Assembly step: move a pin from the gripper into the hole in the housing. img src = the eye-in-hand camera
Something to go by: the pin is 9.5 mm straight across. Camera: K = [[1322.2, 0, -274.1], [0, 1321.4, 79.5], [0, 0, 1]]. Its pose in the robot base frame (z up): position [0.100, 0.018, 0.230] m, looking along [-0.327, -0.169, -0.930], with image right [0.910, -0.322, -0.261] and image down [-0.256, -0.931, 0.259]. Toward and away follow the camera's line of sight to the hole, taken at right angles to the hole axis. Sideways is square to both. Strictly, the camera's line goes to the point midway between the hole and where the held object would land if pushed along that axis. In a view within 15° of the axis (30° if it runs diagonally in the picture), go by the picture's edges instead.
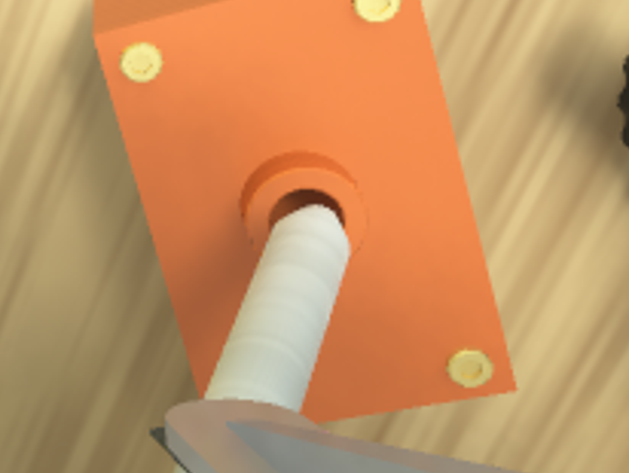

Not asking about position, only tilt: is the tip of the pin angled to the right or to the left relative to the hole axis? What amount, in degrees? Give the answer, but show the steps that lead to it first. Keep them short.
Tip at x=318, y=221
30 mm back along its center line: x=268, y=356
If it were straight, that would be at x=360, y=319
The difference has a component of 100.0 px to the left
At about 9.41 px/mm, that's 100.0 / 9.41 = 10.6 mm
Its rear end leans asin(10.6 / 30) = 21° that way, so its tip points to the right
Final answer: right, 21°
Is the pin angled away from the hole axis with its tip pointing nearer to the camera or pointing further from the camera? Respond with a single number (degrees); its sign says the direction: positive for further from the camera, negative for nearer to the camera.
-5
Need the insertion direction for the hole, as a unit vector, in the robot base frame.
[0.00, 0.00, -1.00]
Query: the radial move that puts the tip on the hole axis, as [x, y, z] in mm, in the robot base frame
[-0.8, -4.6, 0.0]
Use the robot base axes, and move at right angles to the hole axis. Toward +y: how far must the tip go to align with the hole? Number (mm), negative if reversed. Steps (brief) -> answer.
Move to the right ≈ -1.3 mm, along [0.99, 0.12, 0.00]
Move further from the camera ≈ 4.5 mm, along [0.12, -0.99, 0.00]
y: -1.3 × 0.12 + 4.5 × -0.99 = -4.6 mm
Final answer: -4.6
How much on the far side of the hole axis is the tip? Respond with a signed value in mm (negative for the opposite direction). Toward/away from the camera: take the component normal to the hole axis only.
-4.5
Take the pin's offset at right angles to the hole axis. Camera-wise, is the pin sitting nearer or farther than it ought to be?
nearer
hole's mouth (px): x=306, y=222
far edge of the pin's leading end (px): x=325, y=238
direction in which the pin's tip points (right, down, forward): [0.52, -0.44, 0.73]
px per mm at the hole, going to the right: 7.6
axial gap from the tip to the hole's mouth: 12.0 mm
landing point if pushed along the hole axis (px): x=304, y=191
